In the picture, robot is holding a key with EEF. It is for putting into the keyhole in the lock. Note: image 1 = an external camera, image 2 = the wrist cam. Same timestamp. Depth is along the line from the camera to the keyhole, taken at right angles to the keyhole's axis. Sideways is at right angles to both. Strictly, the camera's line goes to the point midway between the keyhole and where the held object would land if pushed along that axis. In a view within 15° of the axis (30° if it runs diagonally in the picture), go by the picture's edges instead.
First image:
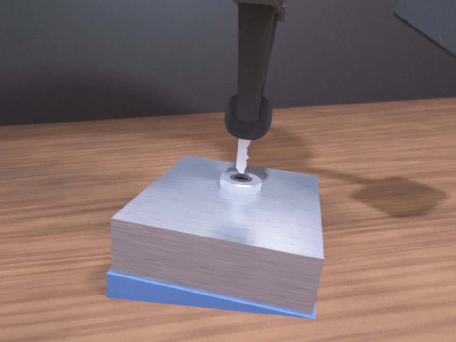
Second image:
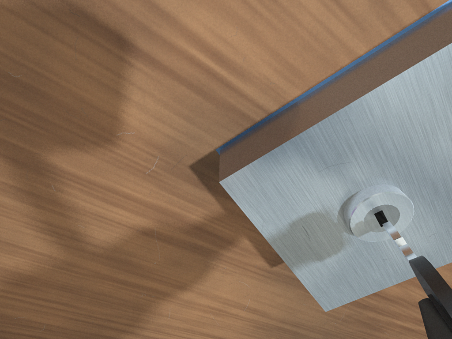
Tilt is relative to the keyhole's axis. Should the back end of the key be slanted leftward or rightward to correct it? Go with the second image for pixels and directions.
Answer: It should be slanted rightward.
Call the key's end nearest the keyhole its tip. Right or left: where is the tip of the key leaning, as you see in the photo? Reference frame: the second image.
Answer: right
